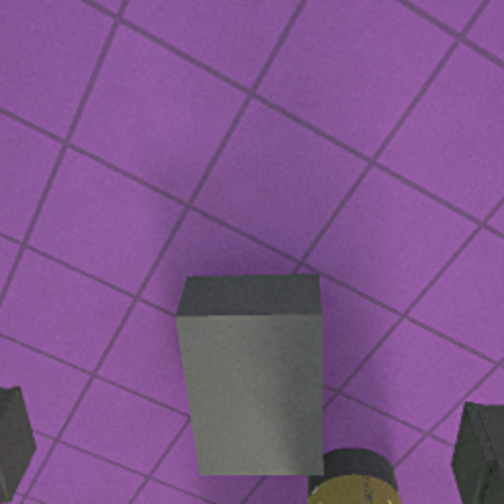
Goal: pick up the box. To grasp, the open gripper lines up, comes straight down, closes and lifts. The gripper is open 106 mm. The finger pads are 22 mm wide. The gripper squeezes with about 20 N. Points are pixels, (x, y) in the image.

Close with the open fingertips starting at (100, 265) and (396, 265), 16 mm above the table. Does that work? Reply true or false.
false
